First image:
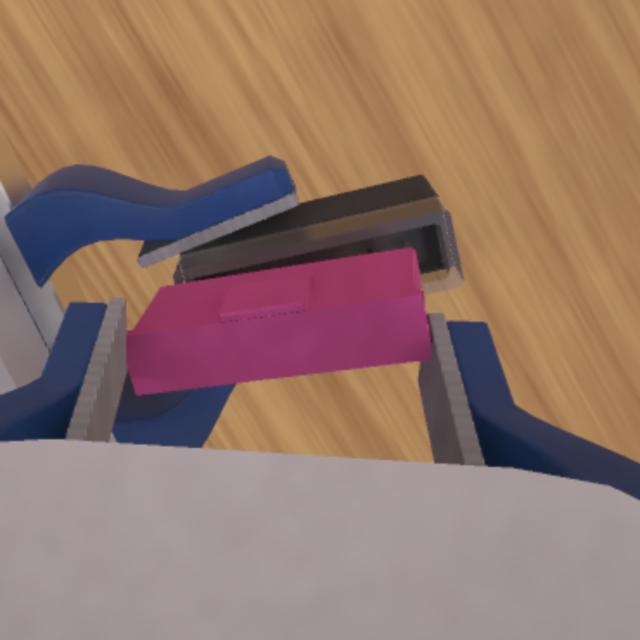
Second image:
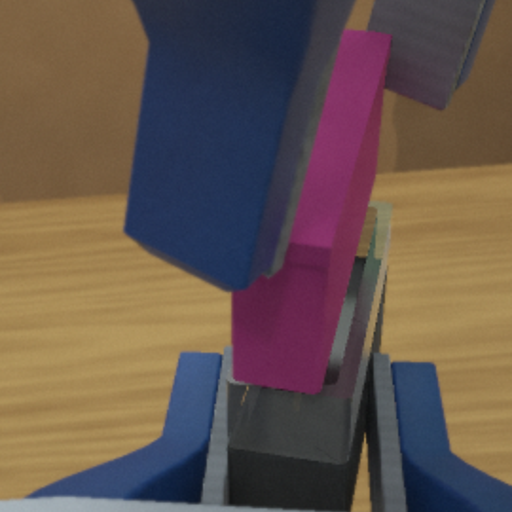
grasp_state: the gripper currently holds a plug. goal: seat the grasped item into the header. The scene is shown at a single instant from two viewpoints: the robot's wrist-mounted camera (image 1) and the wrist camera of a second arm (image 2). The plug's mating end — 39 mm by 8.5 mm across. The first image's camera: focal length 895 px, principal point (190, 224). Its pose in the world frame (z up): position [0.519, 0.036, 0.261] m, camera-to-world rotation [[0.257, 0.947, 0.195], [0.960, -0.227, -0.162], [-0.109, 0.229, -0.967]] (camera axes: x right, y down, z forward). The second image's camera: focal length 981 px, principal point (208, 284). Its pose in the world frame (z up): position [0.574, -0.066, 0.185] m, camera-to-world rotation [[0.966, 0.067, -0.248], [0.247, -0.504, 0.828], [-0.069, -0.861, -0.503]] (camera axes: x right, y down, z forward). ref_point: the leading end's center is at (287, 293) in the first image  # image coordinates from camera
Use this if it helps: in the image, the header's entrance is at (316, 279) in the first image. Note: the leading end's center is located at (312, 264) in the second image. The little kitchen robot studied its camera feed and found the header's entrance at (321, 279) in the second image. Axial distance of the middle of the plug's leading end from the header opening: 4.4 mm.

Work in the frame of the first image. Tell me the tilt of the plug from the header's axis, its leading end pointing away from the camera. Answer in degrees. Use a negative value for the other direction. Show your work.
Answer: Leading end at (287, 293)
10 mm back along its center line: (278, 321)
If it were straight, that would be at (287, 318)
The difference has a component of 3.2 px farther from the camera
At about 6.72 px/mm, that's 3.2 / 6.72 = 0.5 mm
Its back end leans asin(0.5 / 10) = 3° that way, so its leading end points closer to the camera
So: -3
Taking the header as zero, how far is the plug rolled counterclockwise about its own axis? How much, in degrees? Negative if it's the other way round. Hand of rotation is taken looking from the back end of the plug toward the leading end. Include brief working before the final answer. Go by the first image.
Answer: Across its leading end, its midline runs from (164, 311) to (420, 273)
Matched to the header, that would run from (165, 313) to (419, 271)
So it's rolled about 1° clockwise
So: -1
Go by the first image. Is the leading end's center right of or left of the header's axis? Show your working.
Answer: Leading end at (287, 293), header at (316, 279)
Gap along the axis ≈ 4.4 mm
Pushed straight in, it lands at (286, 283)
Its miss has a component of 29.6 px left
Scale that way ≈ 6.56 px/mm
Offset = 29.6 / 6.56 = 4.5 mm
So: left
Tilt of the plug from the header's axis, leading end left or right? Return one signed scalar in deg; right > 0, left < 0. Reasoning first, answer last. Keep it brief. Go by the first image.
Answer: Leading end at (287, 293)
10 mm back along its center line: (278, 321)
If it were straight, that would be at (287, 318)
The difference has a component of 9.7 px left
At about 7.24 px/mm, that's 9.7 / 7.24 = 1.3 mm
Its back end leans asin(1.3 / 10) = 7° that way, so its leading end points right
So: 7
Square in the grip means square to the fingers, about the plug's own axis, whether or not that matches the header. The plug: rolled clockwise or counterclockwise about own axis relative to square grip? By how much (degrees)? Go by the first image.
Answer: counterclockwise, 15°
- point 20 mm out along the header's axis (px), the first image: (322, 330)
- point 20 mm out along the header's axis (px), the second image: (329, 113)
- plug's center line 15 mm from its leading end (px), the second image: (318, 144)
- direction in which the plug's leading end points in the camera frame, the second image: [0.03, 0.77, 0.63]
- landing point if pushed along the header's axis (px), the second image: (311, 299)
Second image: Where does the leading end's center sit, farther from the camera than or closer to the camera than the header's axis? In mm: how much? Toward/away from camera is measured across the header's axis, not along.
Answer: closer, 4.4 mm
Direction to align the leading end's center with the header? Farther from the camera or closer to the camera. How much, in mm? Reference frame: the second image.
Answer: farther, 4.4 mm
